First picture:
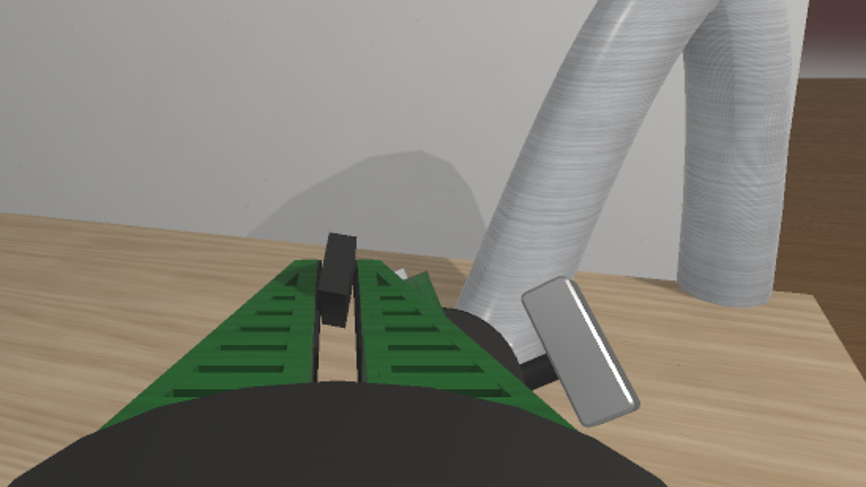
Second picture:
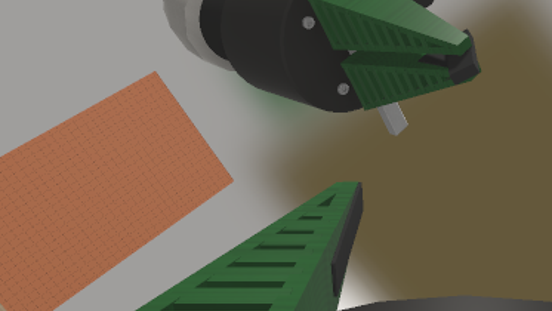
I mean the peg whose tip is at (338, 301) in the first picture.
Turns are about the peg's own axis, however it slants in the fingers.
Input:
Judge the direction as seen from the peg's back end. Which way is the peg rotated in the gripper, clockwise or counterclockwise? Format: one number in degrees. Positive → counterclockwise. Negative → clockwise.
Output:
-10

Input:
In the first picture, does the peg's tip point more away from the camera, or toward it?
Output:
away

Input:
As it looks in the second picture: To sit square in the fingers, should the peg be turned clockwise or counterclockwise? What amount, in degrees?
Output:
10 deg clockwise
